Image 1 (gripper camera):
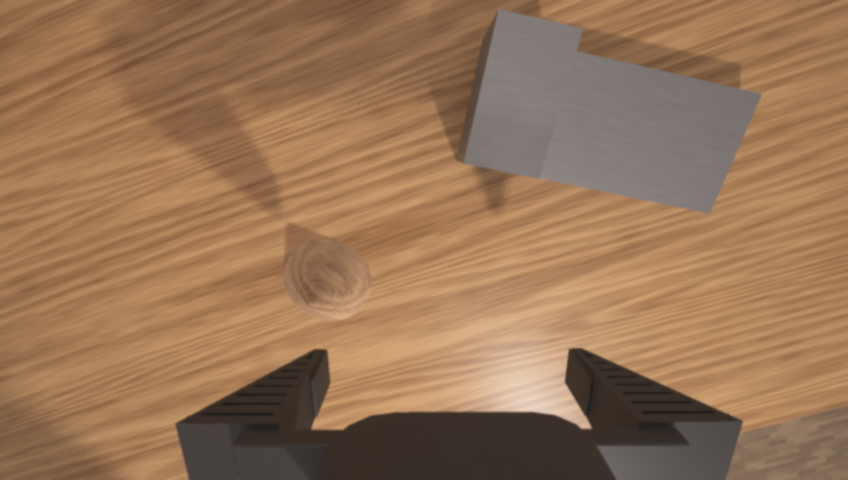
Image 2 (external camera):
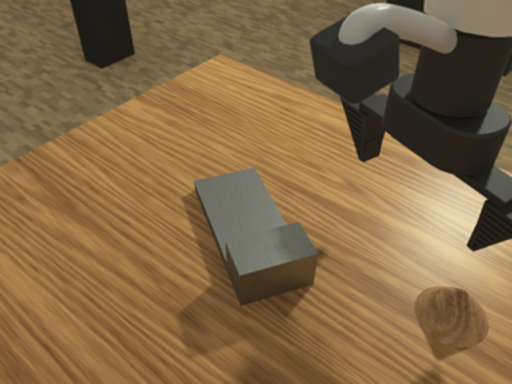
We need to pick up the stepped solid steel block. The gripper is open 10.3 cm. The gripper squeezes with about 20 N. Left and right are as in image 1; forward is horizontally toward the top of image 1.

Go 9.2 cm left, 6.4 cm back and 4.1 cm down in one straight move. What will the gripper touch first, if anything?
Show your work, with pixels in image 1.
Path of the gripper's tip: (447, 365) to (289, 414)
Height above the table: 5.5 cm to 1.4 cm
Nothing is in the way.
Answer: Nothing
